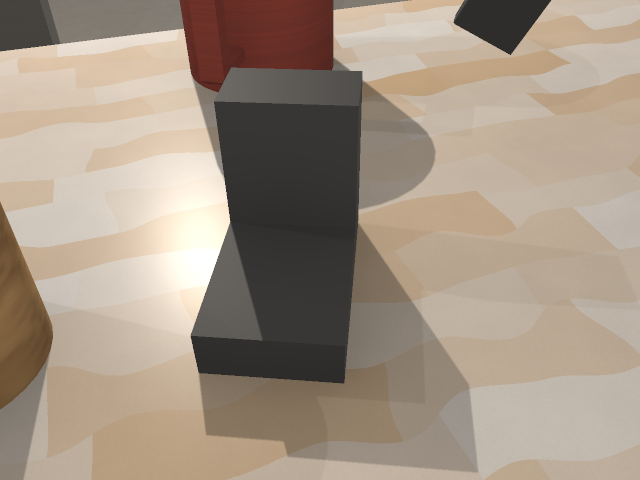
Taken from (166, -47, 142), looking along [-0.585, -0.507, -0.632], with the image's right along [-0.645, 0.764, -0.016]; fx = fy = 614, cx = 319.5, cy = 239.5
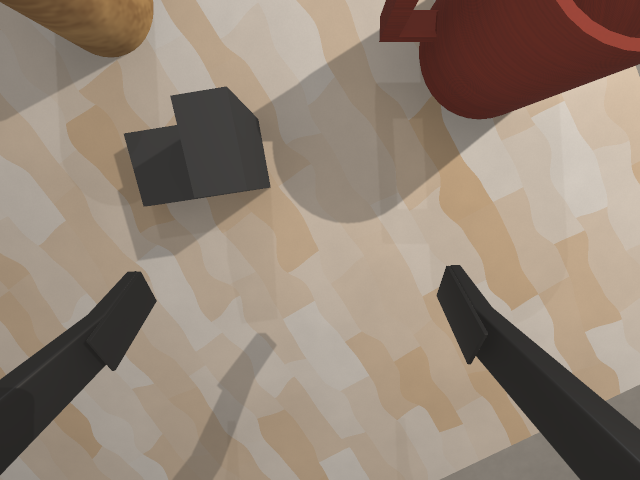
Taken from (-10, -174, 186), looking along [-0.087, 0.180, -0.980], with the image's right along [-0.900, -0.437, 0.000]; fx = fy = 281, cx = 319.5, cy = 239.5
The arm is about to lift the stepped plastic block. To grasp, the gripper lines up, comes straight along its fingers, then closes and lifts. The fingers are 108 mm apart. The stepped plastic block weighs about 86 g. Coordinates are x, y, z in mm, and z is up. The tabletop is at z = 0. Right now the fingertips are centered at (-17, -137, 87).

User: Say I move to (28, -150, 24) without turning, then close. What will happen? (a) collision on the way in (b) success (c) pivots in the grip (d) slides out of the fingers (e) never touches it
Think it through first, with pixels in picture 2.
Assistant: Open fingertips: (148, 193) and (338, 189)
Their height above the table: 24 mm
Way in: clear.
The fingers overlap it by 19 mm from their tips.
Width at the pads: 24 mm
Once gripped, the pads press on it head-on.
Weight: about 86 g
Center of mass: (212, 157)
The pads can hold that.
Answer: b

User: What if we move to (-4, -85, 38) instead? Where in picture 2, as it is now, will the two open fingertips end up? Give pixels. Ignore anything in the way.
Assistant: (149, 323) and (338, 319)
